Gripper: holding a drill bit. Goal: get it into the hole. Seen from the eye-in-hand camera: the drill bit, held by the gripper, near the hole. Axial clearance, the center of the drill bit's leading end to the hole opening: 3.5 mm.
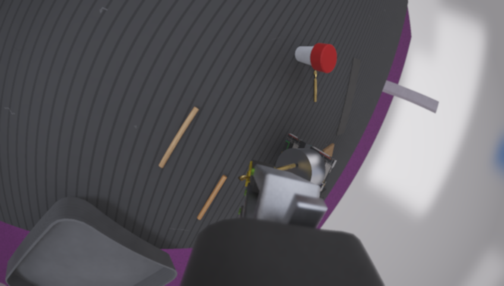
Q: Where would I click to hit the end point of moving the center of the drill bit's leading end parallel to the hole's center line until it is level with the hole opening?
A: (296, 165)

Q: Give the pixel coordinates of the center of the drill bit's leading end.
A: (294, 165)

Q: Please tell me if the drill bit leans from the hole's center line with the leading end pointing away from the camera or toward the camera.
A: Toward

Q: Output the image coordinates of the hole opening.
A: (296, 165)

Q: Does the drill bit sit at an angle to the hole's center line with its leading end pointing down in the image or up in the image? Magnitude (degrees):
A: 6 deg up

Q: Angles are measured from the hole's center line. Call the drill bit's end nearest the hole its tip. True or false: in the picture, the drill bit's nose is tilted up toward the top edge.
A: True

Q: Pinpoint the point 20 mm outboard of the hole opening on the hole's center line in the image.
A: (284, 166)

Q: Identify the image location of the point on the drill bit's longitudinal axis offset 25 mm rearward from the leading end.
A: (277, 169)

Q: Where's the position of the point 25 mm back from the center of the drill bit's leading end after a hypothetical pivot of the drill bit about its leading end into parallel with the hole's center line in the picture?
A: (278, 166)

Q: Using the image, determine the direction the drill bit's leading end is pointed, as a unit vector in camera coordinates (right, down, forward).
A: [0.79, -0.08, 0.60]

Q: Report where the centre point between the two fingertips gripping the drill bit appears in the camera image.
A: (260, 171)
